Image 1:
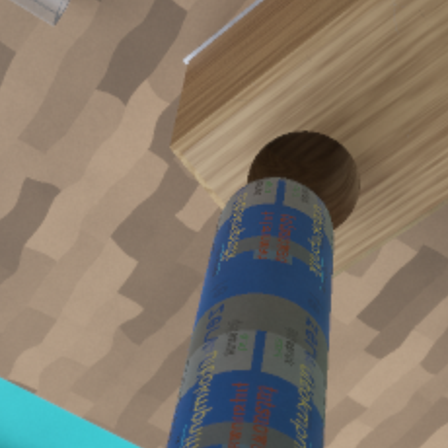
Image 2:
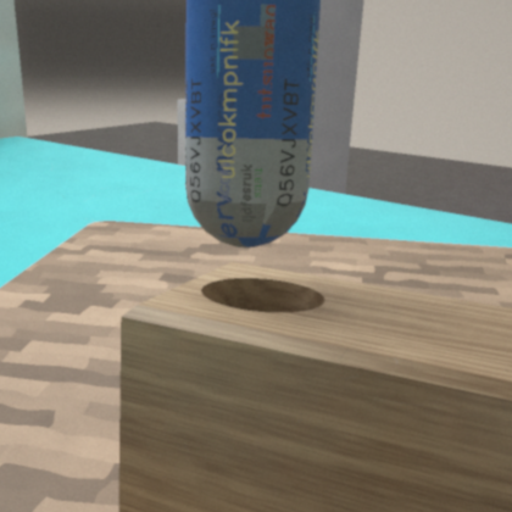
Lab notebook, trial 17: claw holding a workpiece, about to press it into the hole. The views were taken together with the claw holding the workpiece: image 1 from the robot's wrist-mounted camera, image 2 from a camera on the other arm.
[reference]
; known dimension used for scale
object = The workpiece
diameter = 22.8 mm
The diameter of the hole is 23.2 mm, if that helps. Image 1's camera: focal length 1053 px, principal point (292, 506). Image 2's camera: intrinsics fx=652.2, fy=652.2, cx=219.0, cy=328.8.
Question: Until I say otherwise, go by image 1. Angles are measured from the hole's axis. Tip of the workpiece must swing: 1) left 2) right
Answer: 1
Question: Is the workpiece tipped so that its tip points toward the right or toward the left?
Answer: Its tip points toward the right.
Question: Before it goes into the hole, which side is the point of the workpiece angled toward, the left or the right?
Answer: It's angled toward the right.
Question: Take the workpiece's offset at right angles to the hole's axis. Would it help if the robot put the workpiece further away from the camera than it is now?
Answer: No
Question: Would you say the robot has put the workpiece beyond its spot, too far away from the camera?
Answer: Yes
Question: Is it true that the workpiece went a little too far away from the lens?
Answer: Yes
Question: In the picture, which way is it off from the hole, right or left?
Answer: left
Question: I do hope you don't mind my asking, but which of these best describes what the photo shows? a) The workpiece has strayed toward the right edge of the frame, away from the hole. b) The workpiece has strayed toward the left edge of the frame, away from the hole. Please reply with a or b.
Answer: b
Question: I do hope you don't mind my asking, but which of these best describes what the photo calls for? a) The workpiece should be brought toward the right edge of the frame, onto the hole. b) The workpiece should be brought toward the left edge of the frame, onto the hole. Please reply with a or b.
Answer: a
